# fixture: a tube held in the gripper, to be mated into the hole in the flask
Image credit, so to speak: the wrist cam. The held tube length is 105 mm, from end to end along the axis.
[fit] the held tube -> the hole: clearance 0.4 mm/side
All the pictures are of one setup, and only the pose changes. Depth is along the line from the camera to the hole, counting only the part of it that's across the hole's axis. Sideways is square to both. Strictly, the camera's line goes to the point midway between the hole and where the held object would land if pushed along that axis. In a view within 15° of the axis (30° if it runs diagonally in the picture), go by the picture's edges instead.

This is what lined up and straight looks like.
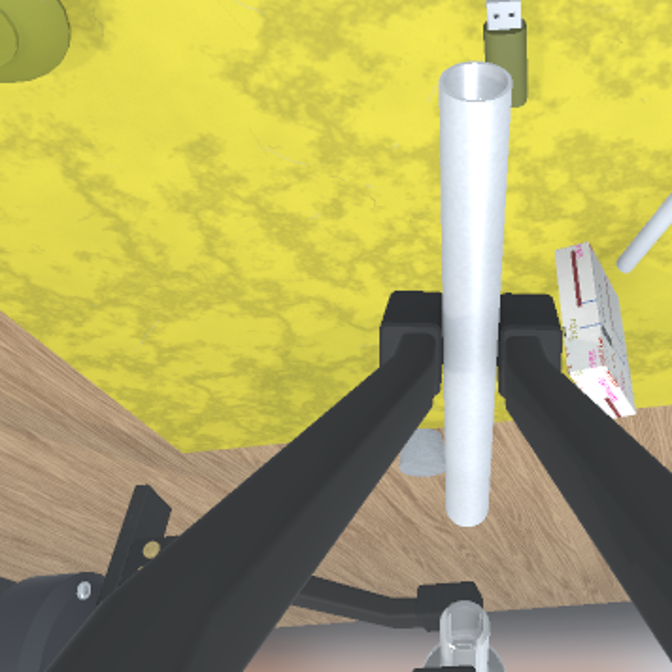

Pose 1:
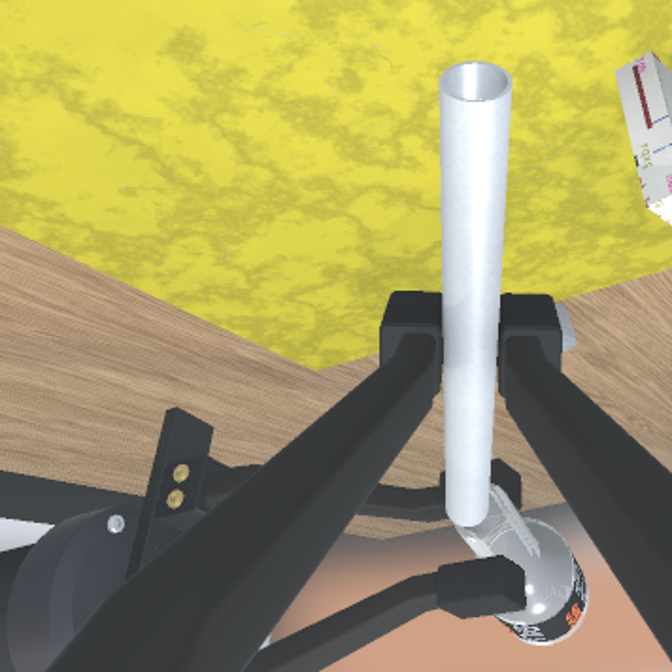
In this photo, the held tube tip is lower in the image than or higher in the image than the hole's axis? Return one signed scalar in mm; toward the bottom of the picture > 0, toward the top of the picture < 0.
2
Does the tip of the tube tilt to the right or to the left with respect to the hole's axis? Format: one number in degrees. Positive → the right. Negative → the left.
-16
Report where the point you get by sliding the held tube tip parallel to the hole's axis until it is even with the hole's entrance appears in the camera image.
(476, 519)

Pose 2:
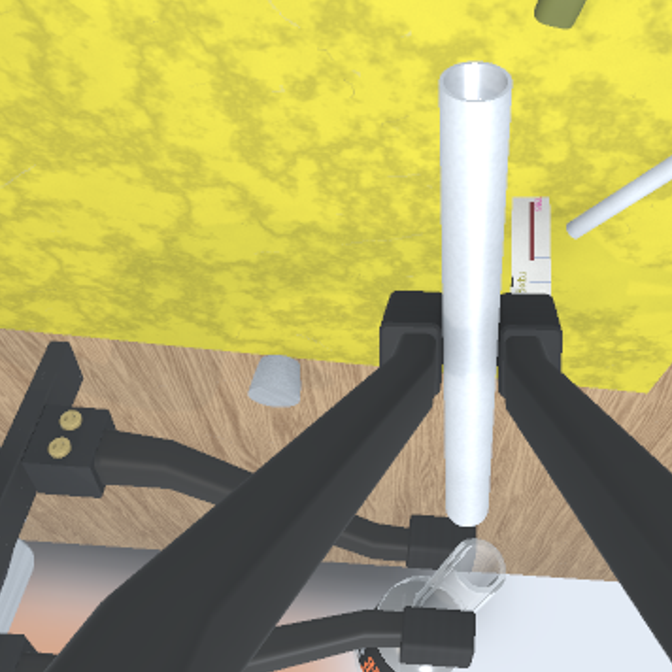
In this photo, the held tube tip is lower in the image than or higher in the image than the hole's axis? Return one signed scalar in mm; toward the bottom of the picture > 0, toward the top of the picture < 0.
-3
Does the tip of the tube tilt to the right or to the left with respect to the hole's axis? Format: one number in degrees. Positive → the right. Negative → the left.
19
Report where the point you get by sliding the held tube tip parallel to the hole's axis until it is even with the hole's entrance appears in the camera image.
(434, 548)

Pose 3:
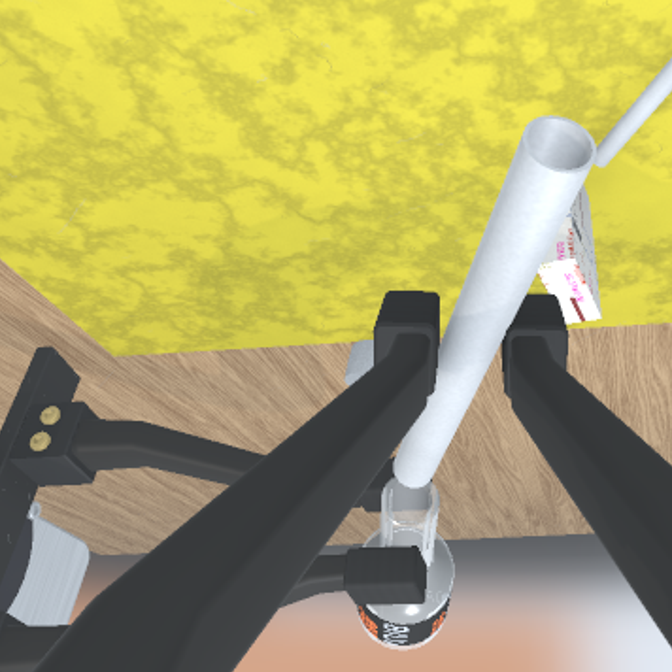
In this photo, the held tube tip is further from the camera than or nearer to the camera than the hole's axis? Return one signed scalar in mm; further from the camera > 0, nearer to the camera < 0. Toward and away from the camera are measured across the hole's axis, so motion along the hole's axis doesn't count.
2
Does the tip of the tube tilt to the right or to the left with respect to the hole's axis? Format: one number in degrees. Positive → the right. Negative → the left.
-8
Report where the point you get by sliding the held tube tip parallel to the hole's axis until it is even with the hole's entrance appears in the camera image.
(411, 490)

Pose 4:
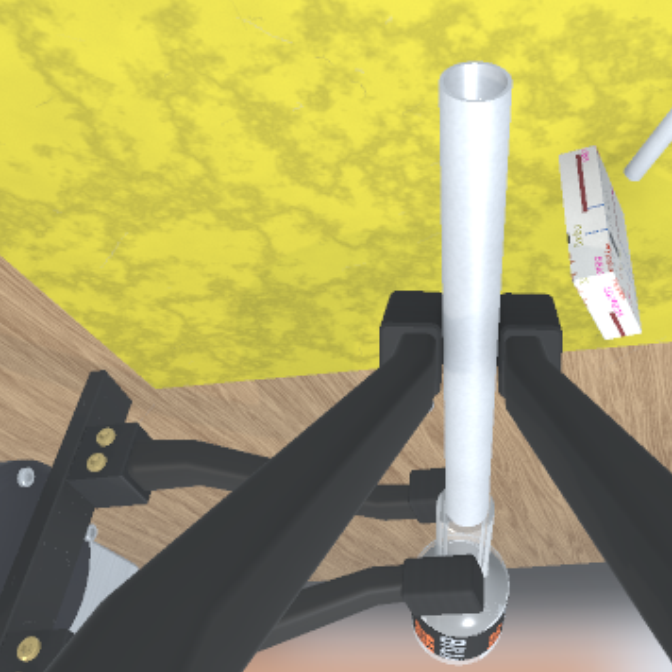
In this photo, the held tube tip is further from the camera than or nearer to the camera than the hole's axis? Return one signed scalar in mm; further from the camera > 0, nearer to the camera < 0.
-6
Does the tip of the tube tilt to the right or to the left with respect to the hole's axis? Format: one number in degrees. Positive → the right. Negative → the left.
2
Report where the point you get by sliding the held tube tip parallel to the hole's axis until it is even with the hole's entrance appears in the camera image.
(465, 532)

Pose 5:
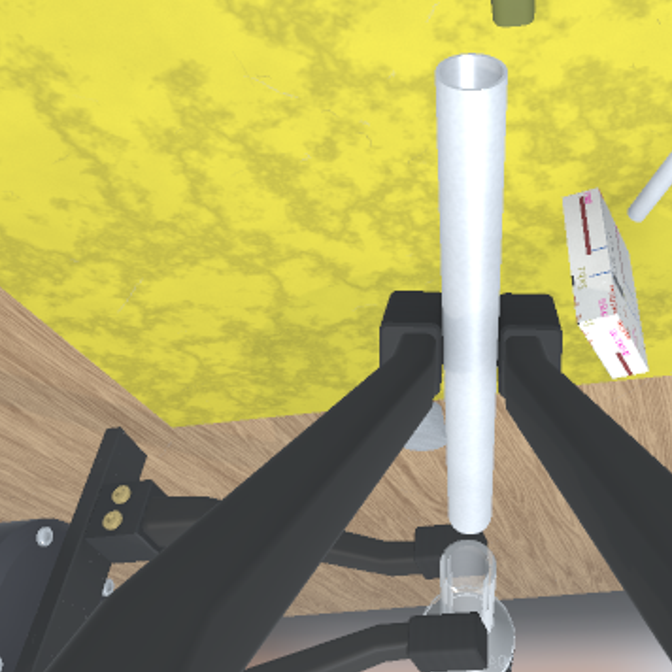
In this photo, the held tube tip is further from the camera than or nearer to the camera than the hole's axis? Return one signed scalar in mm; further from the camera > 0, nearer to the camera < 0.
-1
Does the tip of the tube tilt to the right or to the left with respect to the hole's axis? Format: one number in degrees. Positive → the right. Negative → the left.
1
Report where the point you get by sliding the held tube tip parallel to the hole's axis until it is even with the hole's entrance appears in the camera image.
(468, 571)

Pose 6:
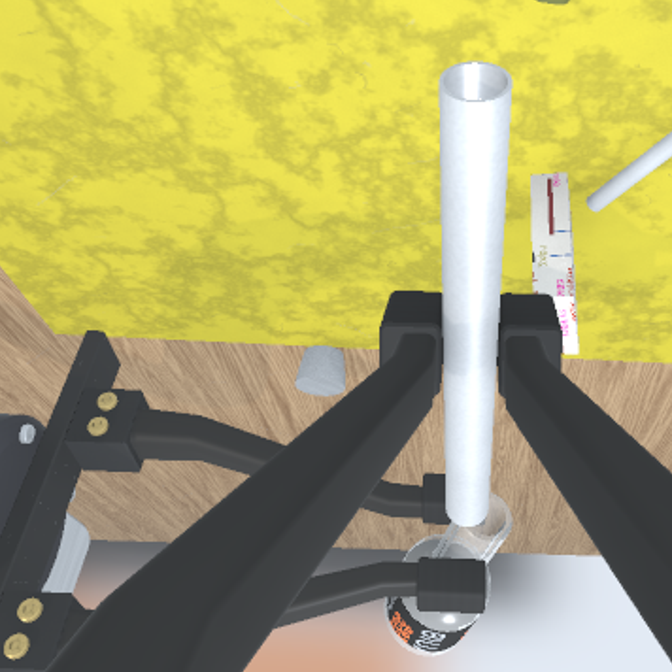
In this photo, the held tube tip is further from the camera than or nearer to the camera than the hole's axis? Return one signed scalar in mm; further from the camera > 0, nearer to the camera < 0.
-15
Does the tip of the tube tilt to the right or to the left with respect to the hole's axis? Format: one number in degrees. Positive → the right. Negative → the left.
14
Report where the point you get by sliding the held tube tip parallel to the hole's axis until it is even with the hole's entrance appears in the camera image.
(439, 553)

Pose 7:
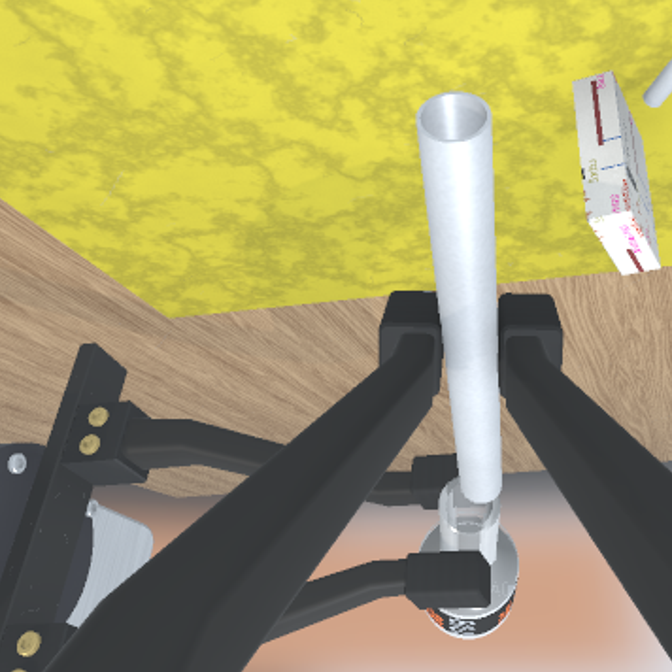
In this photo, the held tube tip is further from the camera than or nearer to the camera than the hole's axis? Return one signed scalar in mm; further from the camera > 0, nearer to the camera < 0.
4
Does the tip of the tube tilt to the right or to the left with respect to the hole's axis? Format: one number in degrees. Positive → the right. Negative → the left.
3
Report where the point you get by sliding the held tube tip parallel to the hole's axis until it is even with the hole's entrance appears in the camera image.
(481, 485)
